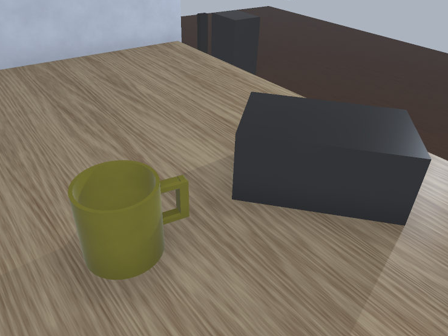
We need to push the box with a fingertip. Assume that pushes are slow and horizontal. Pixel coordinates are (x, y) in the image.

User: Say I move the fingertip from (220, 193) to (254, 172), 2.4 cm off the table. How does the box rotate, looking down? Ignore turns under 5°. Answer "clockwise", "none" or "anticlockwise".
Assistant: clockwise

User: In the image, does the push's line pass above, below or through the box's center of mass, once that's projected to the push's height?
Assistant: Above it

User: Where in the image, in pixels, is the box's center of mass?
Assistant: (321, 153)

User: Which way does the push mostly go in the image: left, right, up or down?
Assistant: right
